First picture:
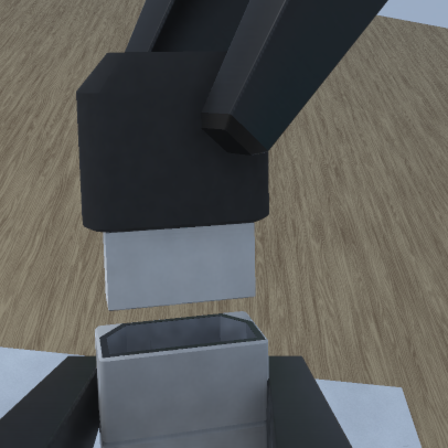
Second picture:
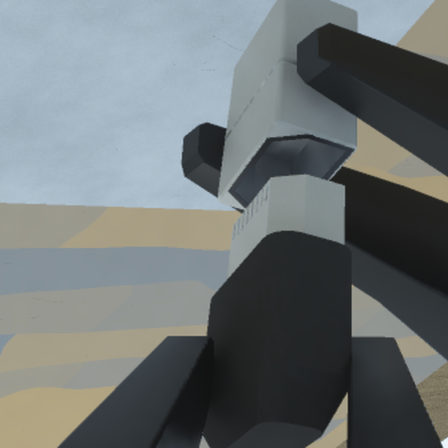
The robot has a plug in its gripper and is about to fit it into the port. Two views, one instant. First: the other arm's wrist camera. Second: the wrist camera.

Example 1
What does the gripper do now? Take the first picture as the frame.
It's lined up and straight, so slide it straight in.

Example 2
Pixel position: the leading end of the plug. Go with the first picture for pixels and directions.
(178, 293)

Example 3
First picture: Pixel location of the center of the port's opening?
(179, 332)

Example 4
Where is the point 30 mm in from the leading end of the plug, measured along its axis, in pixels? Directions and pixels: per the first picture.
(172, 114)

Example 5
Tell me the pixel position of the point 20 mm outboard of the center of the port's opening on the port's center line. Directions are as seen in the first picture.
(175, 217)

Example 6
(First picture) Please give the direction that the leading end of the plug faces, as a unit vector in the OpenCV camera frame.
[0.01, 0.99, 0.14]

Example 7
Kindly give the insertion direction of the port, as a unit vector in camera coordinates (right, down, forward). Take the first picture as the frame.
[0.02, 0.99, 0.13]

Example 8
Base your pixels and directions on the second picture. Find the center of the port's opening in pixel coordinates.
(284, 176)

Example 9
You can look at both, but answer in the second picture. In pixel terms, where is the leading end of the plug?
(282, 210)

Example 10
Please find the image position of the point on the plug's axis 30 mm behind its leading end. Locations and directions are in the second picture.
(271, 378)

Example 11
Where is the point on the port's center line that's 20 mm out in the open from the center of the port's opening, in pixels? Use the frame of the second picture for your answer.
(277, 277)

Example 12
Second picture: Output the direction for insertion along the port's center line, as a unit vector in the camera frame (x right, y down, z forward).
[0.01, -0.77, 0.64]

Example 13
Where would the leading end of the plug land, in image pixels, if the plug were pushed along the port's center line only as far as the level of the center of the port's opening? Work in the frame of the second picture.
(285, 177)

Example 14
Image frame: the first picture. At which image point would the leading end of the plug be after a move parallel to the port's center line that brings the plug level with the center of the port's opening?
(179, 333)
